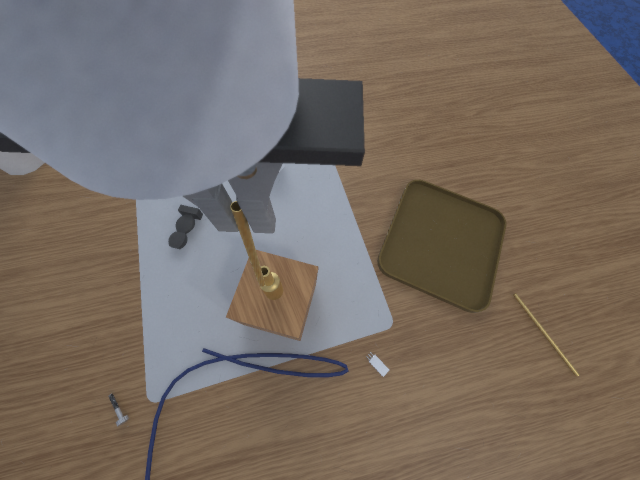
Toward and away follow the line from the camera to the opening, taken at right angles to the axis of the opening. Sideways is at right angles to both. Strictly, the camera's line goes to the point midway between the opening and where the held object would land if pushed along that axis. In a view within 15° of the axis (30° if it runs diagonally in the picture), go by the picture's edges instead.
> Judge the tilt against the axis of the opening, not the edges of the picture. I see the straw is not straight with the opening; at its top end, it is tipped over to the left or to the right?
It is tipped to the right.
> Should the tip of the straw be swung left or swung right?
It should be swung right.
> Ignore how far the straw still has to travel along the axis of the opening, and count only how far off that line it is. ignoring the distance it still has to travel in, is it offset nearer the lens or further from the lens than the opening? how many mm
nearer the lens, 8 mm
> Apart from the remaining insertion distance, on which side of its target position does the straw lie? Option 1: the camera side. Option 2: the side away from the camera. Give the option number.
1
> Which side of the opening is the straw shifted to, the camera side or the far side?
The camera side, 8 mm.
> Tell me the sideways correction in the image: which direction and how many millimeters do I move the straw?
Right, 6 mm
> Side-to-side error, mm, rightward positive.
-6 mm
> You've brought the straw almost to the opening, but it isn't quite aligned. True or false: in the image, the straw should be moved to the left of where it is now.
False
